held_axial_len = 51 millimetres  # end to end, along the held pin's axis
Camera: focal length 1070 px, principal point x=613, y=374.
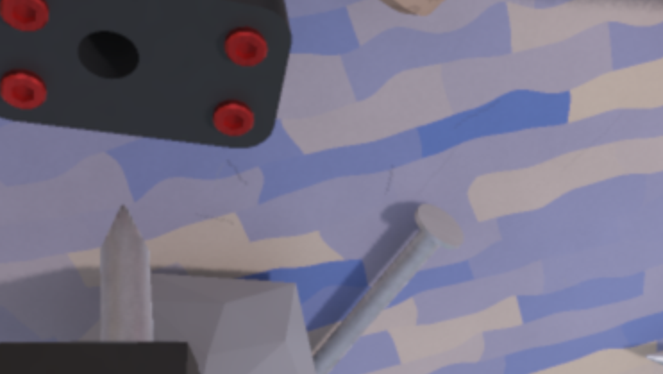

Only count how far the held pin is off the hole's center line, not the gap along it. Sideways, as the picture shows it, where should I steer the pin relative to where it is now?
Further left

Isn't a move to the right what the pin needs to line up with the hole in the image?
No

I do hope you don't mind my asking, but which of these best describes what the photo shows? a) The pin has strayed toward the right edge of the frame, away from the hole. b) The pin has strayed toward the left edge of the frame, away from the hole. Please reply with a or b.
a
